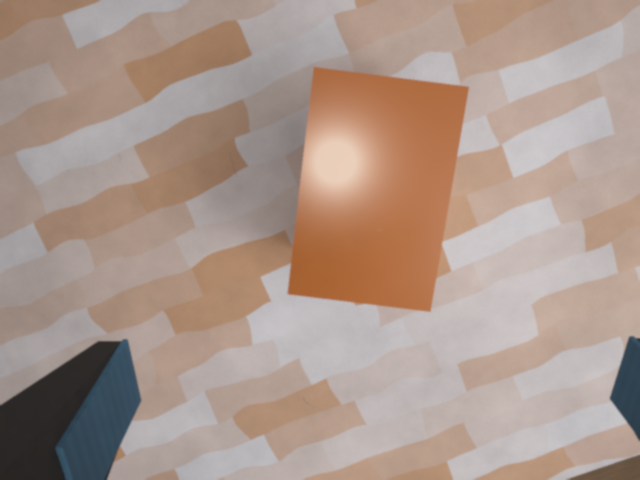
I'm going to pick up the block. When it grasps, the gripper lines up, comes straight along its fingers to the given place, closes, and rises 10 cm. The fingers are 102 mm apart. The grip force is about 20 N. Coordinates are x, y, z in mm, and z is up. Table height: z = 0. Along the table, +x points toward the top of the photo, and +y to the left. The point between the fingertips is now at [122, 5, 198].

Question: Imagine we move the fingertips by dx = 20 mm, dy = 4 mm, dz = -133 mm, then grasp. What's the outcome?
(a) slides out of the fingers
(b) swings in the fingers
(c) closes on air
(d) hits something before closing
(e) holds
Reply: e

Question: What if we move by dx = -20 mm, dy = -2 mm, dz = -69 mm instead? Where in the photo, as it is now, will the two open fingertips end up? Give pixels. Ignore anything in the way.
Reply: [220, 338] and [504, 336]

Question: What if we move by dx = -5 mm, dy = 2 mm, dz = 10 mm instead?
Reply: [107, 416] and [635, 414]
